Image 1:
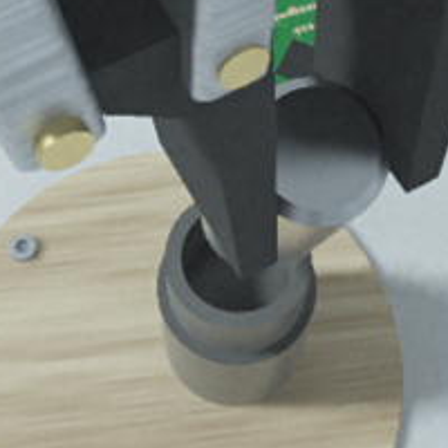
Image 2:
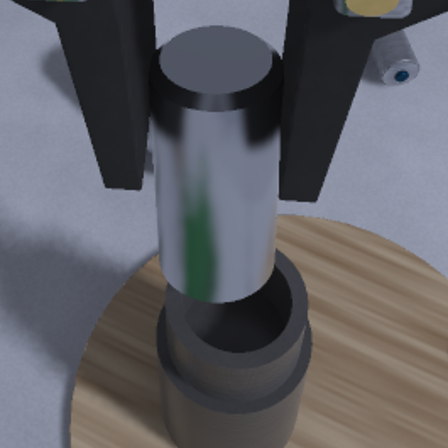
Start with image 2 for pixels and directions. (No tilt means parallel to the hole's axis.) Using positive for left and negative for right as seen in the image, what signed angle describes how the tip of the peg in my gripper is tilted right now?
-2°
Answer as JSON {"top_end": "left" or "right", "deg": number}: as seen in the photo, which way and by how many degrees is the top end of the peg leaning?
{"top_end": "left", "deg": 2}
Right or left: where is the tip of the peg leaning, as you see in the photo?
right
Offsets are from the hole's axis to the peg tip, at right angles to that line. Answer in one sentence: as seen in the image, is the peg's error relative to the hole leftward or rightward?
Its error is leftward.
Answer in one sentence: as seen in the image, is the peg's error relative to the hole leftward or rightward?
Its error is leftward.
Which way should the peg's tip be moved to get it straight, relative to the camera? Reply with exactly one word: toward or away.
away
